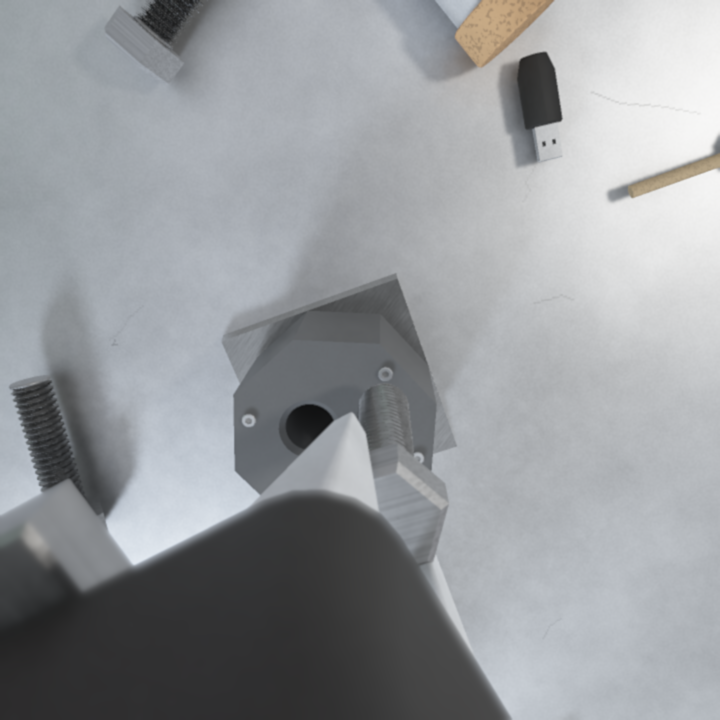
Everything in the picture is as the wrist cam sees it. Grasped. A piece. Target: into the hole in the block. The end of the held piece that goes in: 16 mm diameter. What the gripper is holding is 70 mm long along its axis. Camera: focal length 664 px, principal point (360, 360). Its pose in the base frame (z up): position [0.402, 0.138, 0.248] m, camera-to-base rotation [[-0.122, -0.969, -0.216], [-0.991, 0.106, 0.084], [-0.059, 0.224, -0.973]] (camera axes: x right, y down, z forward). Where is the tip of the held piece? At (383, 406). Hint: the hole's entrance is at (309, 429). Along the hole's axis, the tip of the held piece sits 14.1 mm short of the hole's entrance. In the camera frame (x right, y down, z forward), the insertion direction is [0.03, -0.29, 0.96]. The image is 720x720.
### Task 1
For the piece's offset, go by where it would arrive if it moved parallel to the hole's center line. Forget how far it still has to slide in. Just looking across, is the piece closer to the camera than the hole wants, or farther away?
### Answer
closer
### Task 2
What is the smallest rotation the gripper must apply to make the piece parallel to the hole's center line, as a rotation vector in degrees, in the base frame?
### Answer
[0, 0, 0]
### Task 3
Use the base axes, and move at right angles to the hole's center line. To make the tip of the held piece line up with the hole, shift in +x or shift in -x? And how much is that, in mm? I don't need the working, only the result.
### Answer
-x, 11 mm
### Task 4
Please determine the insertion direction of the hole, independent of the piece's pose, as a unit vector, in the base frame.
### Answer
[0.07, 0.02, -1.00]
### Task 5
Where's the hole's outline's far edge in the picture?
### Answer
(306, 452)
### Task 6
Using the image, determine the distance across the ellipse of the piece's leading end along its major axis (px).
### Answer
47 px
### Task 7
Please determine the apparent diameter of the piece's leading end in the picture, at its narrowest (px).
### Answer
43 px
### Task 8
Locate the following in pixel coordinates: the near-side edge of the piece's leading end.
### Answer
(387, 384)
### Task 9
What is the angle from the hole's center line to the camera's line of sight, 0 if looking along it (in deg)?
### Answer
23.6°
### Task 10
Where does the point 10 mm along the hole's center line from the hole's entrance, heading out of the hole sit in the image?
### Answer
(306, 441)
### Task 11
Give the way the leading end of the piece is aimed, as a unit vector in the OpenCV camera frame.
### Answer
[0.03, -0.29, 0.96]
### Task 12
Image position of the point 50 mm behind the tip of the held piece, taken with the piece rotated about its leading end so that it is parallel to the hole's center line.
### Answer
(383, 480)
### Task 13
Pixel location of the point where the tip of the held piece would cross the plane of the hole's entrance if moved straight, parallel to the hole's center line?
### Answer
(383, 391)
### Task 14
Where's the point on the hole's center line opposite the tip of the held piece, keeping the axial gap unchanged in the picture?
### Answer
(305, 446)
